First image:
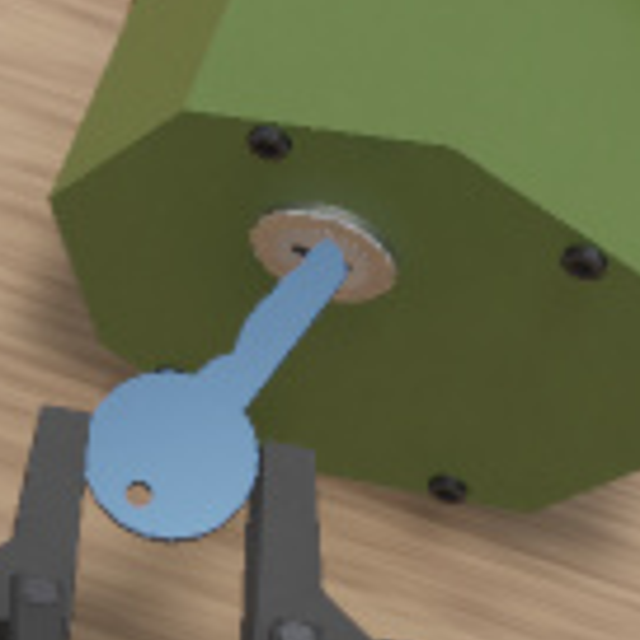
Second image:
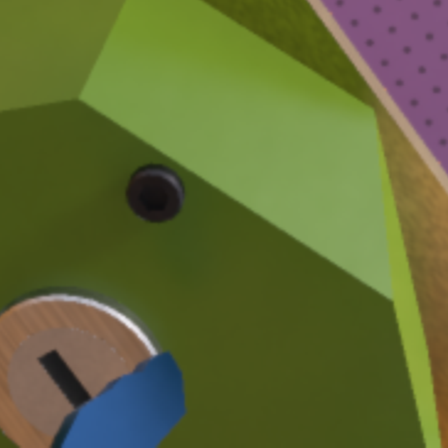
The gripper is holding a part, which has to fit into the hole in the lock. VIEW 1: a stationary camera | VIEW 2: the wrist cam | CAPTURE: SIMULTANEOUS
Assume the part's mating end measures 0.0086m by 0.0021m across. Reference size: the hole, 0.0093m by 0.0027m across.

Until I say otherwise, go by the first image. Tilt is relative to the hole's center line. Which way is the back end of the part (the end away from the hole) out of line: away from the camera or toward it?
Away from the camera
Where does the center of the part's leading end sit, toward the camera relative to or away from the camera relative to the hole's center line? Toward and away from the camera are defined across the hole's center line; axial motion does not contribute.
Toward
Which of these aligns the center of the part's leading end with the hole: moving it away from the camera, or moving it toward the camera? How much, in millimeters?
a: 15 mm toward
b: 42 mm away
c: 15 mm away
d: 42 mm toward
c
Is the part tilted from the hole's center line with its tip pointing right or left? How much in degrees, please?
Right, 16°
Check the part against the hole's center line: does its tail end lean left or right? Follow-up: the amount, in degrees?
Left, 16°
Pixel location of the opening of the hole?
(322, 258)
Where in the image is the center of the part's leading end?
(333, 245)
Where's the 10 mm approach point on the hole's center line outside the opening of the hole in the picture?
(302, 311)
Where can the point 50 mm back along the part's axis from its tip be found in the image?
(130, 507)
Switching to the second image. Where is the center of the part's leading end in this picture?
(168, 365)
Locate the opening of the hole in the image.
(69, 385)
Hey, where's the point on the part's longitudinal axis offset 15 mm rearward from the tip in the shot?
(100, 434)
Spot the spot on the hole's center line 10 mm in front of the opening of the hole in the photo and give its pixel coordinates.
(51, 441)
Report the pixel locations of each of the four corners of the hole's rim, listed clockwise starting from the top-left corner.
(36, 358), (55, 348), (103, 411), (84, 421)
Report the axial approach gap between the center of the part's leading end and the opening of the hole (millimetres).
7 mm
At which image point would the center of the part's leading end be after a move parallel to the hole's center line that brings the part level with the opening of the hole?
(175, 330)
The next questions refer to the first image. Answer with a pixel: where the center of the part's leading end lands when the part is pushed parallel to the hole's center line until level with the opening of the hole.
(346, 210)
